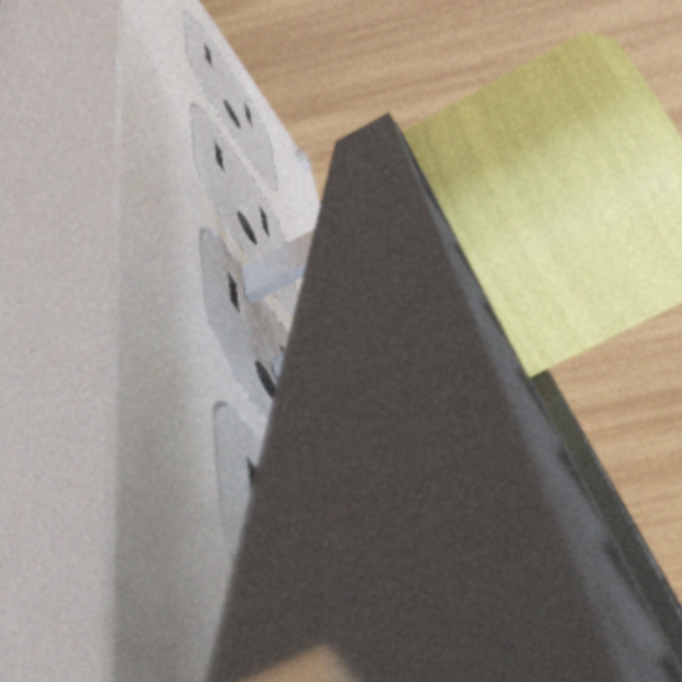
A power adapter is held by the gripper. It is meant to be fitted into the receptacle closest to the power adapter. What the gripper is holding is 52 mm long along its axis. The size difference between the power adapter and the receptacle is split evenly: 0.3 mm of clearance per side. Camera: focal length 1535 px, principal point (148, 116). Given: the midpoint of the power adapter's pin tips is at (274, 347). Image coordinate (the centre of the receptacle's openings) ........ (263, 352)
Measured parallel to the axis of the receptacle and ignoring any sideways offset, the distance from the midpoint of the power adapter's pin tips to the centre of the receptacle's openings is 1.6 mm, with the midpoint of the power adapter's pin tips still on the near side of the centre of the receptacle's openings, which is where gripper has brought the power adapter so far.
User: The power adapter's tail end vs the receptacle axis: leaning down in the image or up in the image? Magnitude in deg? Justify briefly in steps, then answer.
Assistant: Tip at (274, 347)
50 mm back along its center line: (660, 147)
If it were straight, that would be at (660, 146)
The difference has a component of 0.7 px down in the image
At about 9.09 px/mm, that's 0.7 / 9.09 = 0.1 mm
Its tail end leans asin(0.1 / 50) = 0° that way
So: 0 deg

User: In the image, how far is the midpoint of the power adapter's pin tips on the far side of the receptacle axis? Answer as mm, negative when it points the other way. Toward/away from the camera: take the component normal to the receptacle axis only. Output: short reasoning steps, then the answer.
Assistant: Tip at (274, 347), receptacle at (263, 352)
Gap along the axis ≈ 1.6 mm
Pushed straight in, it lands at (263, 353)
Its miss has a component of 0.3 px toward the camera
Scale that way ≈ 1.99 px/mm
Offset = 0.3 / 1.99 = 0.2 mm
So: -0.2
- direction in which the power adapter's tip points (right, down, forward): [-0.84, 0.48, 0.24]
